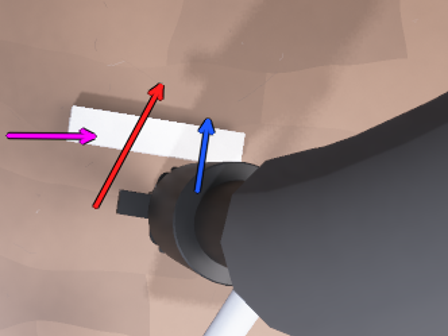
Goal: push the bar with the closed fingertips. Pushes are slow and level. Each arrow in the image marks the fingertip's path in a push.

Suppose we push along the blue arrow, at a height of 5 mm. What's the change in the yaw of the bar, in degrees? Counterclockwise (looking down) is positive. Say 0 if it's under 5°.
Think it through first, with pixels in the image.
The push goes from (197, 191) to (208, 121).
In the image, it goes mostly up.
The center of mass is at (154, 137).
The push's line passes right of the center of mass.
Pushing up, right of the center of mass, turns it counterclockwise.
Answer: 30
